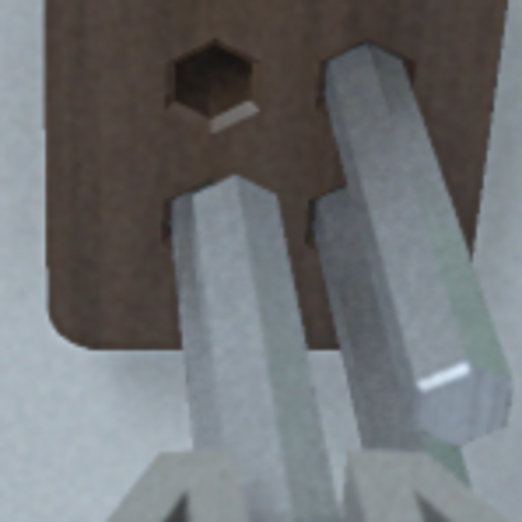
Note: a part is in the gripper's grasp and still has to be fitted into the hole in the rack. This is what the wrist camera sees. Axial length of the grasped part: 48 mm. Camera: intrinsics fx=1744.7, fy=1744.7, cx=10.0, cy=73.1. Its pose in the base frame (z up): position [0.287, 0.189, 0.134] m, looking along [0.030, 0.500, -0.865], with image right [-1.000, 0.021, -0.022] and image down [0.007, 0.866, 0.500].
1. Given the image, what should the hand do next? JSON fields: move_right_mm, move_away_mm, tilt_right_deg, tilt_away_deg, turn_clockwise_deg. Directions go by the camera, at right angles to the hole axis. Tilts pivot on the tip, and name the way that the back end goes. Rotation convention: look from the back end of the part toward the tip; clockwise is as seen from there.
{"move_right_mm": 0.0, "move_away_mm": 0.0, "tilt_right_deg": 0, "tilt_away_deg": 0, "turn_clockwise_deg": 0}

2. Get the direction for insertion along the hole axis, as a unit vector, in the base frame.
[0.00, 0.00, -1.00]

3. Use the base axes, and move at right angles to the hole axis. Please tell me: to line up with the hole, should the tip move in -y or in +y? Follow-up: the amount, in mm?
0.0 mm

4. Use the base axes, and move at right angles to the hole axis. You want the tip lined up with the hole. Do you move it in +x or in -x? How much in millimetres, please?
0.0 mm

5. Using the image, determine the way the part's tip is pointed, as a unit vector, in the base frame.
[0.00, 0.00, -1.00]

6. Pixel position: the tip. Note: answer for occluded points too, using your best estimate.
[232, 211]

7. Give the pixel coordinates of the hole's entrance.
[213, 87]

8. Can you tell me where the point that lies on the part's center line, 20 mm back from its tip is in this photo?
[261, 390]

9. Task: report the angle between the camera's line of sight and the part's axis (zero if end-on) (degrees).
35

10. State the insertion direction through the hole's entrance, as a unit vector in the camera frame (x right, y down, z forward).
[0.02, -0.50, 0.87]

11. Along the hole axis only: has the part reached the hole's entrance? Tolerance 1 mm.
no

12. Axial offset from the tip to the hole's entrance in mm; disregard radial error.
18.0 mm

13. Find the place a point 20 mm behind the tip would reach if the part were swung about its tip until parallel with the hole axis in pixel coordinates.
[260, 390]

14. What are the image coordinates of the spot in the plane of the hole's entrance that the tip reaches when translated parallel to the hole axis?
[213, 87]
